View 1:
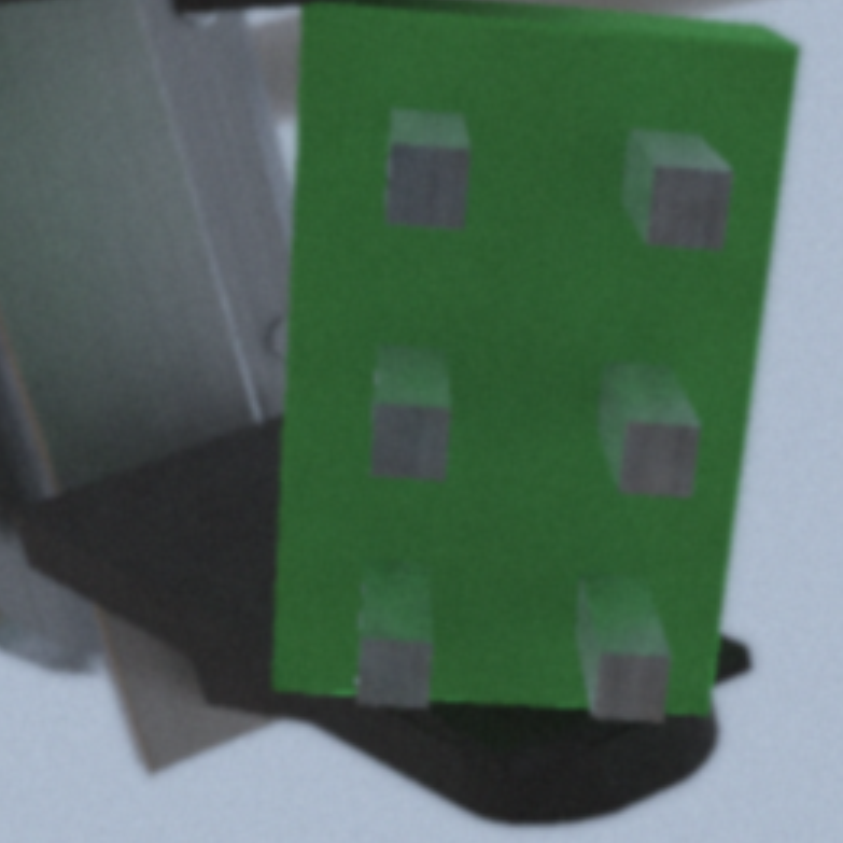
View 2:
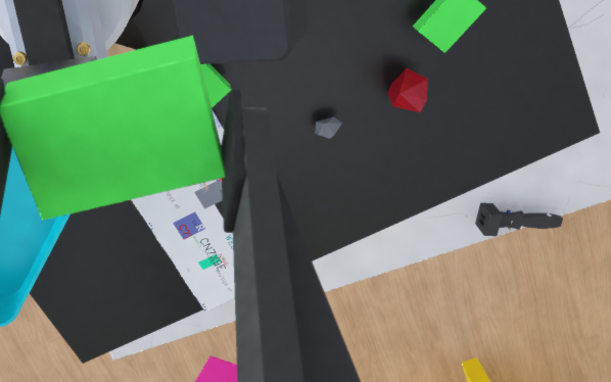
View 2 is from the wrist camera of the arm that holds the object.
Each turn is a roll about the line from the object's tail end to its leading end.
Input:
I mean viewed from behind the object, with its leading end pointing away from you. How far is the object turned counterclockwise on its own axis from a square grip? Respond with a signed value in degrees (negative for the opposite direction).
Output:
+17.8

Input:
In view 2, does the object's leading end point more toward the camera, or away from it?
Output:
away
